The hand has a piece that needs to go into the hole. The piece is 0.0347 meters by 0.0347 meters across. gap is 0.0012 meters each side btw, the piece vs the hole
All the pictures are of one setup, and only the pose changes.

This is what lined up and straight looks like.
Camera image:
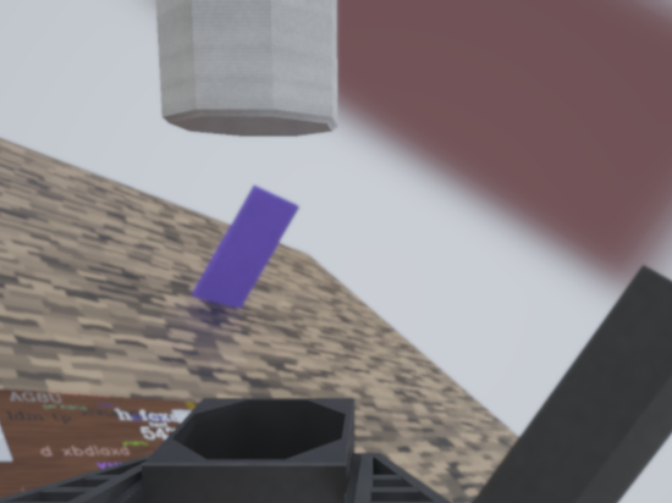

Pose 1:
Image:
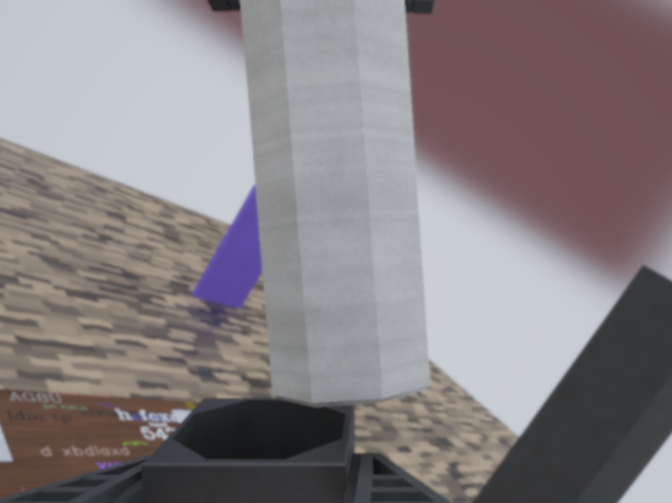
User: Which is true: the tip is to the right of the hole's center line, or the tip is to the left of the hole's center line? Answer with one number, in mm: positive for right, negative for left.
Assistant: +20.9
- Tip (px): (353, 388)
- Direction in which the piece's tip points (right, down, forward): [0.07, 1.00, 0.05]
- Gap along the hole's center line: 8.9 mm

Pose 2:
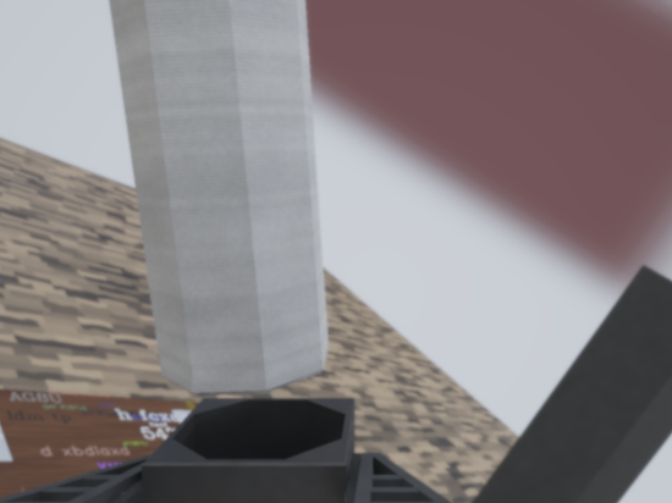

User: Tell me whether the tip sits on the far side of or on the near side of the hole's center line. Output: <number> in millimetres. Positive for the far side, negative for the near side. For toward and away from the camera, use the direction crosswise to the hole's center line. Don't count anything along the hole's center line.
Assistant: -0.5

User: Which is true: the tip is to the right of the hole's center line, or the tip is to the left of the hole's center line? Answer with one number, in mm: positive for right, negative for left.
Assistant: -2.7
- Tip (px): (249, 365)
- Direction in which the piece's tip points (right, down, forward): [0.04, 0.97, 0.24]
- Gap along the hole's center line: 14.6 mm

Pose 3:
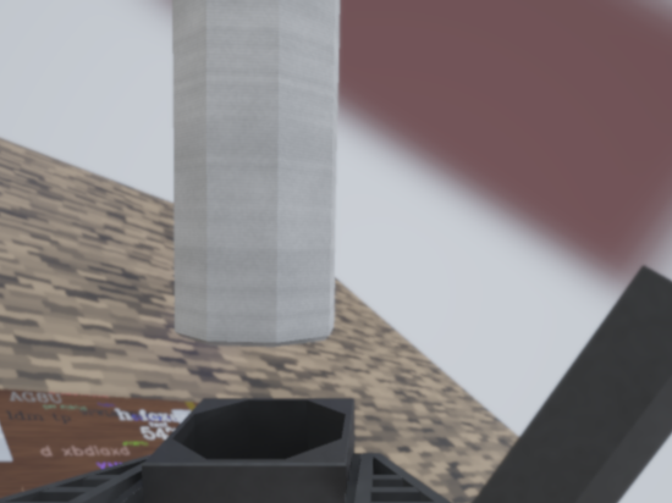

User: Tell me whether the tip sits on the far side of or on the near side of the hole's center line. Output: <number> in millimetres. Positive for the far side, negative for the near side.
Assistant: +6.5

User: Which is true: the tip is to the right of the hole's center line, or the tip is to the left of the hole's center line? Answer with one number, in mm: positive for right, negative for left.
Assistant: -0.6
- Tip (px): (258, 333)
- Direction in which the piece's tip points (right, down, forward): [-0.03, 1.00, 0.10]
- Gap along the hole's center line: 20.5 mm

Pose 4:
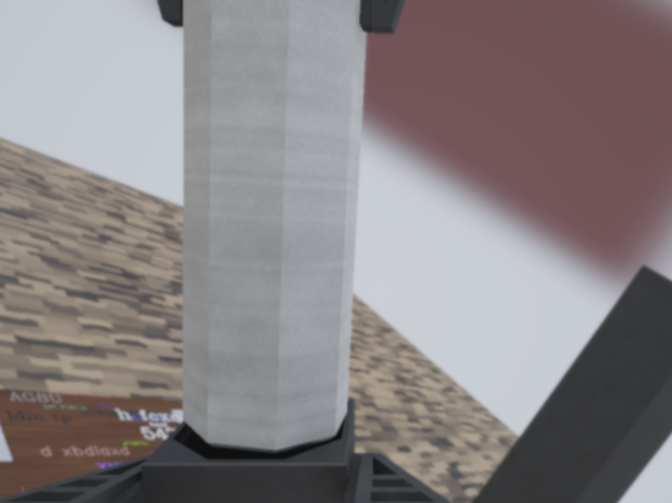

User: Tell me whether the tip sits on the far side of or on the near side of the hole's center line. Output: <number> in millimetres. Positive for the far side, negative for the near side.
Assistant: +0.2

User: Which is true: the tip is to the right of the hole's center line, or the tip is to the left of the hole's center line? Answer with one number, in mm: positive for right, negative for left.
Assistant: +0.9
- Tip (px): (267, 420)
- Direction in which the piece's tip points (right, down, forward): [-0.06, 0.98, 0.17]
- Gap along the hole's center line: 1.2 mm

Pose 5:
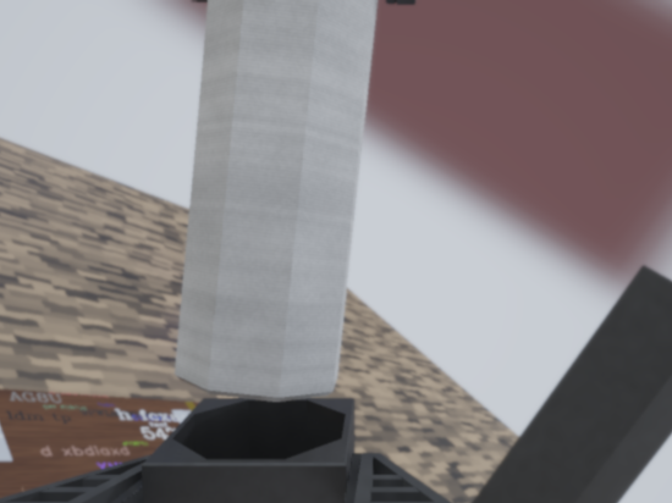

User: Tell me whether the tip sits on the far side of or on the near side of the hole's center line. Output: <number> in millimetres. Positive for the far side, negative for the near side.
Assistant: +0.9

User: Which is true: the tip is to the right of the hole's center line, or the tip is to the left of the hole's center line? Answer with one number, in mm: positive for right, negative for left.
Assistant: -0.6
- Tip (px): (259, 381)
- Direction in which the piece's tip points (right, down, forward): [-0.11, 0.99, 0.06]
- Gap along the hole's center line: 10.4 mm

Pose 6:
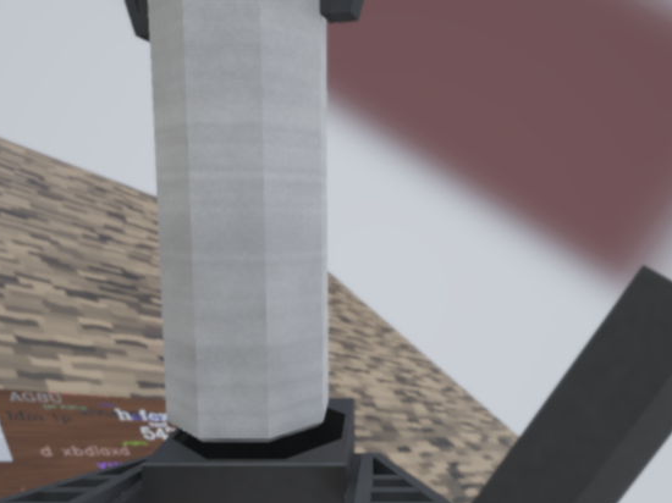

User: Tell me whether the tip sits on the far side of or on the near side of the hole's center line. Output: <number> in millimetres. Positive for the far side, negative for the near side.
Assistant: +2.5

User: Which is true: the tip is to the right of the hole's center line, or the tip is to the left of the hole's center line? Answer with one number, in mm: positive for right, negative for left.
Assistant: -2.6
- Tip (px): (251, 415)
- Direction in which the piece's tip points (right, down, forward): [-0.01, 0.99, 0.14]
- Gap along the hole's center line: 1.9 mm
